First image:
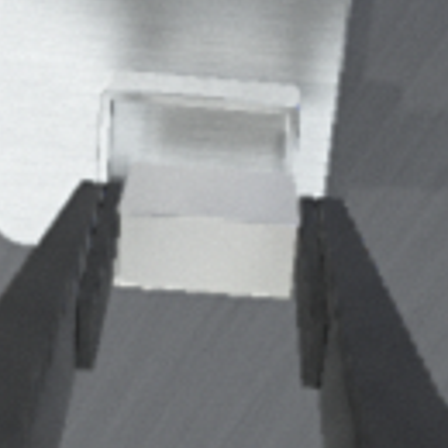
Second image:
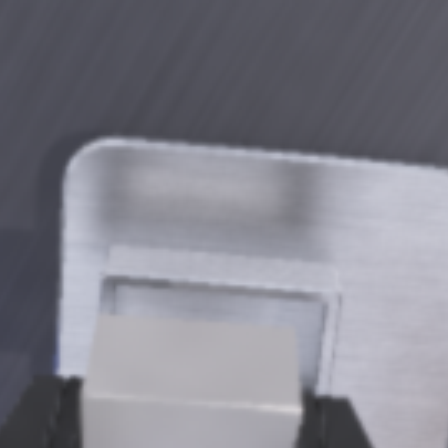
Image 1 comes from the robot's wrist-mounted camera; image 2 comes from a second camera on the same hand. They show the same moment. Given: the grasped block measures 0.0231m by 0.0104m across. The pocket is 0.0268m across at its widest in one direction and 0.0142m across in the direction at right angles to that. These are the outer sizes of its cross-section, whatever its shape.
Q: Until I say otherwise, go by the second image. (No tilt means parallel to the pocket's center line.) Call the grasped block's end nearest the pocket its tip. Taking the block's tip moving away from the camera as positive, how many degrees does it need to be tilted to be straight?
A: 3°
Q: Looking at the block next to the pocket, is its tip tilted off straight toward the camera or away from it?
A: Its tip is tilted off toward the camera.
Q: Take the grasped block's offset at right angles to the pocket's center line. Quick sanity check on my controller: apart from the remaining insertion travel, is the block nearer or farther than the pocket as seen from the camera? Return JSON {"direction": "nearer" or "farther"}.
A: {"direction": "nearer"}
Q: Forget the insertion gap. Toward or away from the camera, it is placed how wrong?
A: Too much toward the camera
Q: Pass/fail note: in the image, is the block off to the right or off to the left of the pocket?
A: Off to the left
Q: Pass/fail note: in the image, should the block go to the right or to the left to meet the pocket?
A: To the right
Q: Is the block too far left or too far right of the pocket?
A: left
